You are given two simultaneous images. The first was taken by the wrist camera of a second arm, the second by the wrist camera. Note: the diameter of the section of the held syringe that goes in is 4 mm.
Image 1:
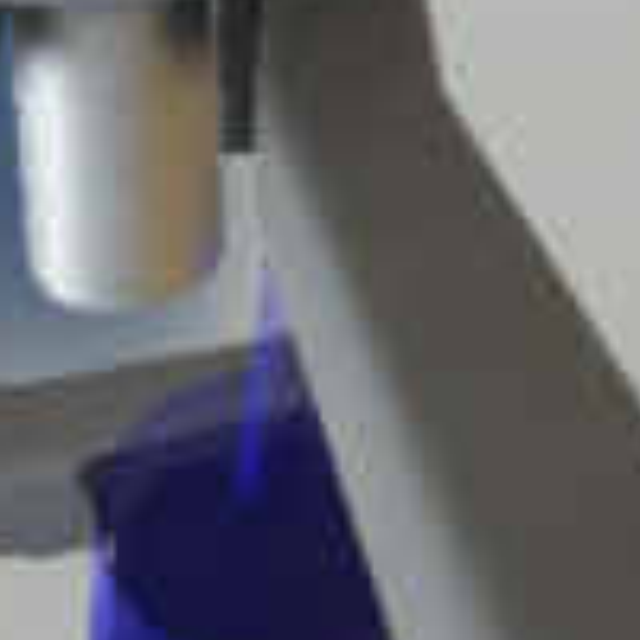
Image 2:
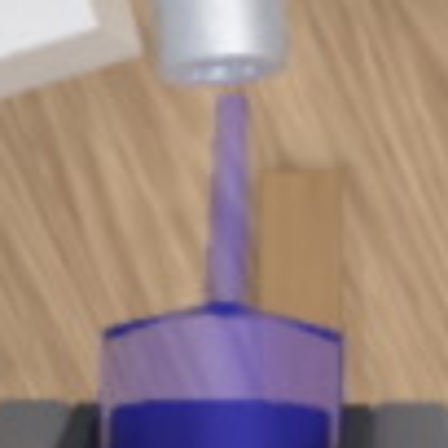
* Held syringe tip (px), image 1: (290, 264)
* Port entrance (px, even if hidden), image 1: (128, 248)
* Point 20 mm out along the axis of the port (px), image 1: (142, 499)
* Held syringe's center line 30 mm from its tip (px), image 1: (257, 576)
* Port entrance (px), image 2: (225, 73)
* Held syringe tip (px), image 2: (232, 98)
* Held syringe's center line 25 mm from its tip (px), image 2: (223, 357)
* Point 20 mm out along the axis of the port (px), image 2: (248, 292)
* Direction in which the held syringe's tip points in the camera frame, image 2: [0.00, -0.95, 0.31]
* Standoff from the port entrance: 0.4 mm
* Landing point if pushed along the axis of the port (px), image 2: (232, 94)
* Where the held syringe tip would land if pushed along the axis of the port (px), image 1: (290, 258)
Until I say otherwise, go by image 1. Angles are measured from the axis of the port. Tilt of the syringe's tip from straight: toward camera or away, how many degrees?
Toward, 9°
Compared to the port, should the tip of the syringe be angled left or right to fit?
Left.
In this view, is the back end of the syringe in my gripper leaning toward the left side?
Yes
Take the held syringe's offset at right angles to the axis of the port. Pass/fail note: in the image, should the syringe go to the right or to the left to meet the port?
To the left
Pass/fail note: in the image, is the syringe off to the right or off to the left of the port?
Off to the right
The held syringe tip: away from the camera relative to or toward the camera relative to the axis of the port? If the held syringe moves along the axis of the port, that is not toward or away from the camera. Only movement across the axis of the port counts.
Toward
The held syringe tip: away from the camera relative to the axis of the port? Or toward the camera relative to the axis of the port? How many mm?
Toward, 2.1 mm
